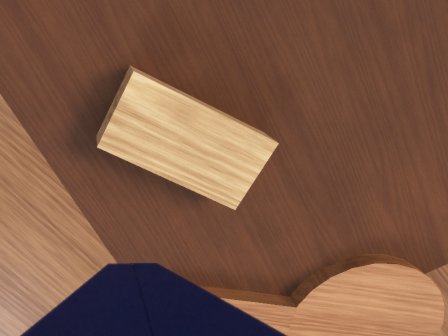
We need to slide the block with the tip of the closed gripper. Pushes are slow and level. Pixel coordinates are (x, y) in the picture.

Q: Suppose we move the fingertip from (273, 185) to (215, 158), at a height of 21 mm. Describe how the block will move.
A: It slides along with almost no turn.
